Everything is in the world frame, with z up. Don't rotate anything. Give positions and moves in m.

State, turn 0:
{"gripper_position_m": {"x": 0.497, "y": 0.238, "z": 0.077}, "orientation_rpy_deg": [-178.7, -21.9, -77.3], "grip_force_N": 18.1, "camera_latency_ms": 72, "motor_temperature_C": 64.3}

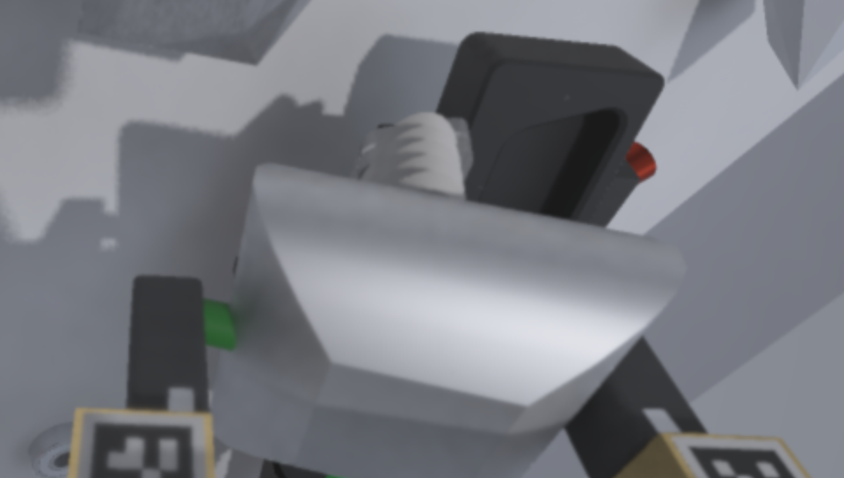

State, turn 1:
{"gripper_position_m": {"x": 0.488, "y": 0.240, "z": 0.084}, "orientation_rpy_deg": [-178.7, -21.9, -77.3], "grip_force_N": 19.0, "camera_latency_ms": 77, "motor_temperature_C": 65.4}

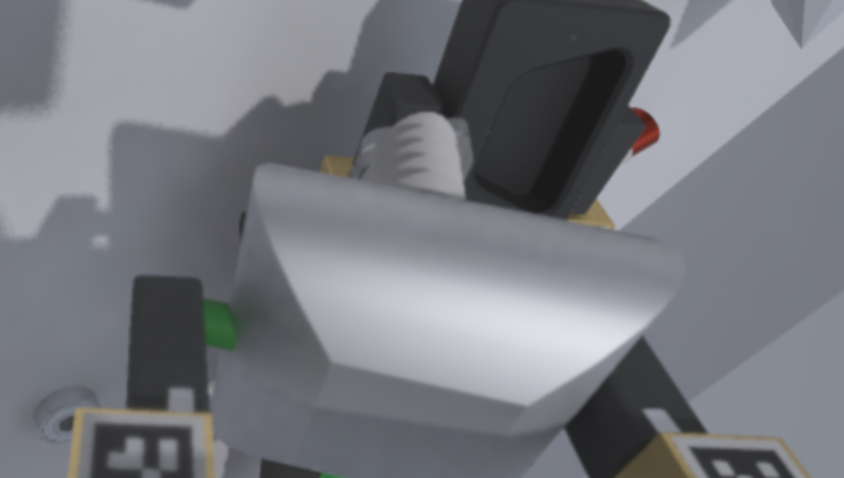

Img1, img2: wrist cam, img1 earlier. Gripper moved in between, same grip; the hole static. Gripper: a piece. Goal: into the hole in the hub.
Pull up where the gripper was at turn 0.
{"x": 0.497, "y": 0.238, "z": 0.077}
